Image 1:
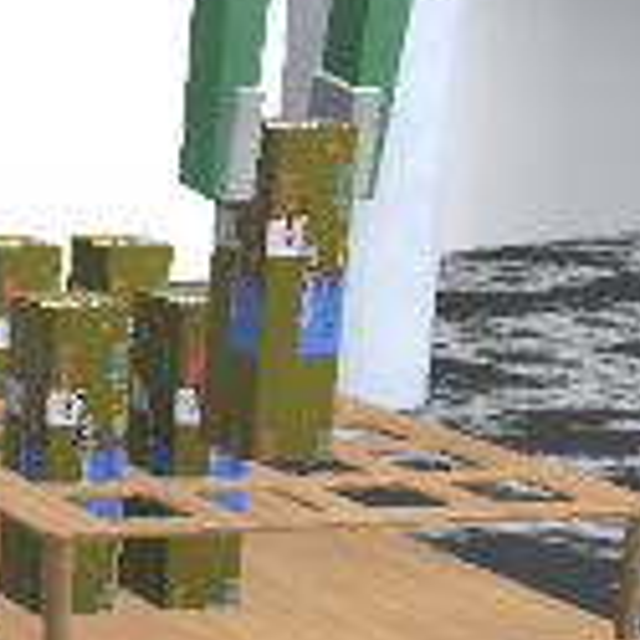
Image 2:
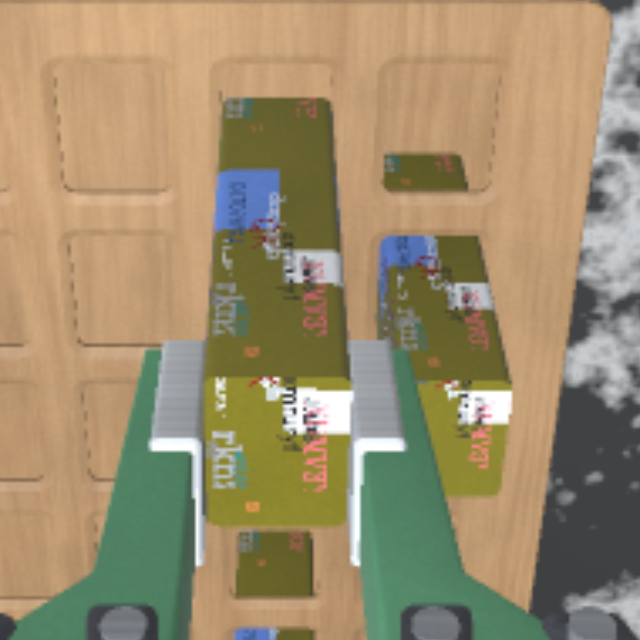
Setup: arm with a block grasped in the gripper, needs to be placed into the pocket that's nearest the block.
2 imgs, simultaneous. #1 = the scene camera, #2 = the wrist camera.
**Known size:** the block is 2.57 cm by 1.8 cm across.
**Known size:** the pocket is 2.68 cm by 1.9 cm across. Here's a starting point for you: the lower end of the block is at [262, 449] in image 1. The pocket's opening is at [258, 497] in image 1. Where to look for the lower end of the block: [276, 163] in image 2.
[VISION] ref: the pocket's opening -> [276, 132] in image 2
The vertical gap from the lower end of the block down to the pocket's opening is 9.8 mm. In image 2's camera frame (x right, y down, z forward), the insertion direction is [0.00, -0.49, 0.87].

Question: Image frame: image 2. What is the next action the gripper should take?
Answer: It's lined up and straight, so guide it straight in.
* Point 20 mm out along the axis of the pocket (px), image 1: [266, 398]
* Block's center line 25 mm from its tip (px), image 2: [276, 257]
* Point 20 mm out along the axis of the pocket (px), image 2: [277, 201]
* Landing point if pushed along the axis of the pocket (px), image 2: [276, 131]
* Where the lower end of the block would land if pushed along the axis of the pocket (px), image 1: [259, 497]
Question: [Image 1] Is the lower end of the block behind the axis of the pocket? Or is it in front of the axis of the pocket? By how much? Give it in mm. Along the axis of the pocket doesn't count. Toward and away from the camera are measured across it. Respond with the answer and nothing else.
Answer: 0.2 mm in front
